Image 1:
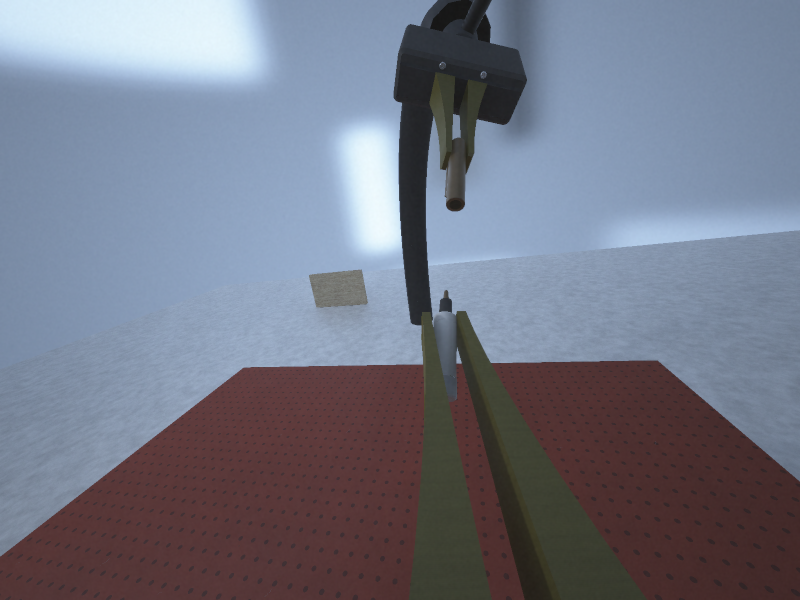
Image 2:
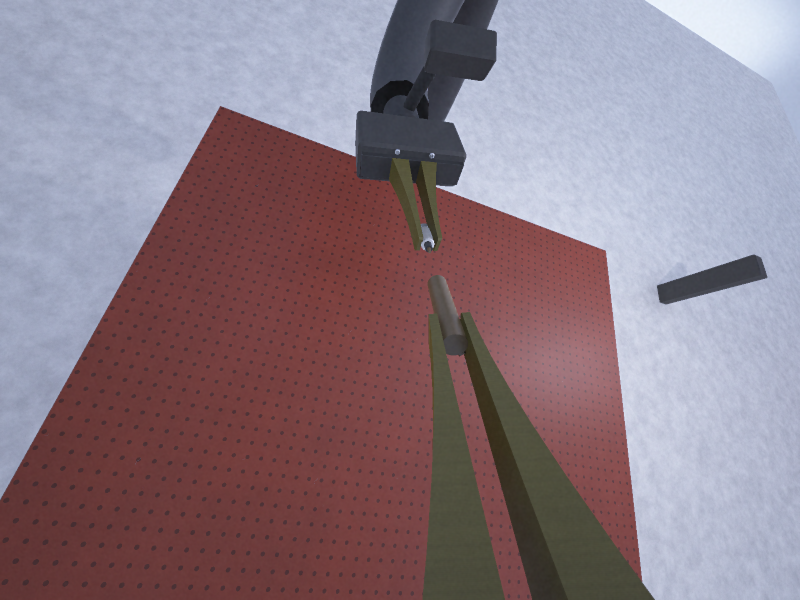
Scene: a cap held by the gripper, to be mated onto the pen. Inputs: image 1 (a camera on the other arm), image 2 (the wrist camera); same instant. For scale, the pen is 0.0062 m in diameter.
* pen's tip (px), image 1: (446,291)
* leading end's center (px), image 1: (455,204)
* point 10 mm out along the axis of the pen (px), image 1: (446,275)
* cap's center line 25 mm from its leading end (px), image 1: (456,176)
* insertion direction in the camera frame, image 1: [-0.11, 0.83, -0.55]
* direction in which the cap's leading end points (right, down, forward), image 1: [-0.12, 0.86, -0.50]
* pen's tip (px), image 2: (429,252)
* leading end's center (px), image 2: (436,283)
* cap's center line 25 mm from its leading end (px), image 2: (443,305)
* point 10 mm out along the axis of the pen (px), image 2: (431,257)
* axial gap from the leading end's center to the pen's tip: 58.3 mm
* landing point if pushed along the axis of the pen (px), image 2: (426,245)
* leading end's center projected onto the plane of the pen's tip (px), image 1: (454,285)

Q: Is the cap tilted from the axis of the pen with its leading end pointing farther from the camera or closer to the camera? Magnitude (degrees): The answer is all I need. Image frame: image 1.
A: 3° farther

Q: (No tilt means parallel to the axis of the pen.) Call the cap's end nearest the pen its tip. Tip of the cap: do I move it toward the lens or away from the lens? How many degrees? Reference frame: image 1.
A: Toward the lens, 3°

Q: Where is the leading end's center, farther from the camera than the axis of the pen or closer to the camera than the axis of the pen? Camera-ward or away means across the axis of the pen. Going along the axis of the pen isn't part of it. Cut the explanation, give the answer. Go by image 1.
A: closer

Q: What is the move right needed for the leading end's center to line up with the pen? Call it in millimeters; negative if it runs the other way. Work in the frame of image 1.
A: -3.8

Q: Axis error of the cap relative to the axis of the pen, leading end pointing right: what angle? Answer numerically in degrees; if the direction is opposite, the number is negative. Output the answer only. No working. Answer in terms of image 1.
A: -1

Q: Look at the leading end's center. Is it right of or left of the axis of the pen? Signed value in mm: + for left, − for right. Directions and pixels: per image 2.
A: 0.8
